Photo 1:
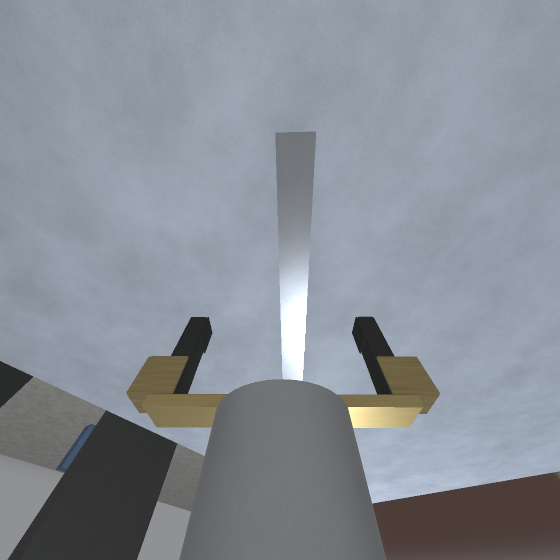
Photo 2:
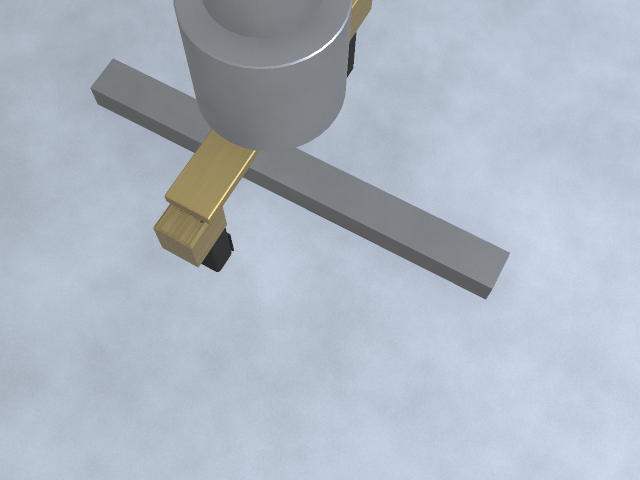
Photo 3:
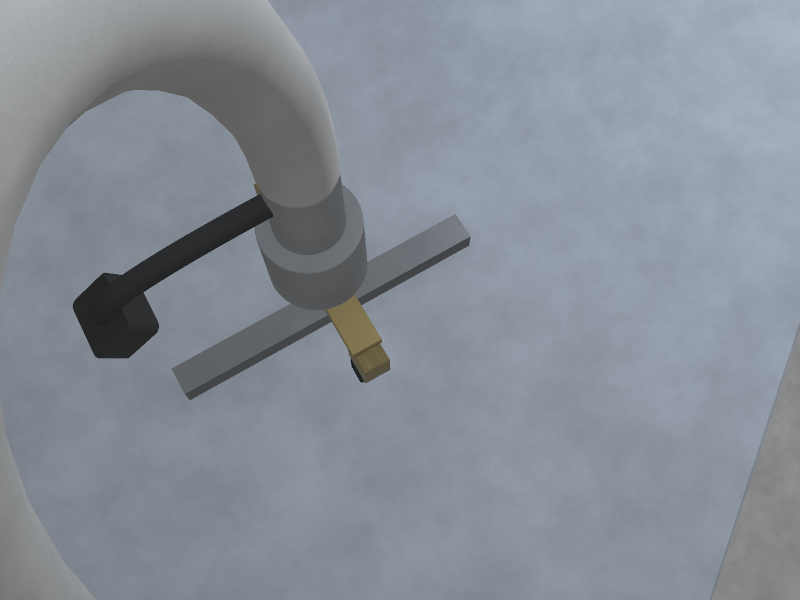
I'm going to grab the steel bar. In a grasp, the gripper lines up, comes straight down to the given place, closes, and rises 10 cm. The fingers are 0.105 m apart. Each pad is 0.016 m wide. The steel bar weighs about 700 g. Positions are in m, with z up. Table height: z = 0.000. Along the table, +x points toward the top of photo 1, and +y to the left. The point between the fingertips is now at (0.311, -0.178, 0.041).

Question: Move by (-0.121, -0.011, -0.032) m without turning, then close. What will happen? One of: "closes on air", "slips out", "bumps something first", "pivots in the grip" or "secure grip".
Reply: pivots in the grip
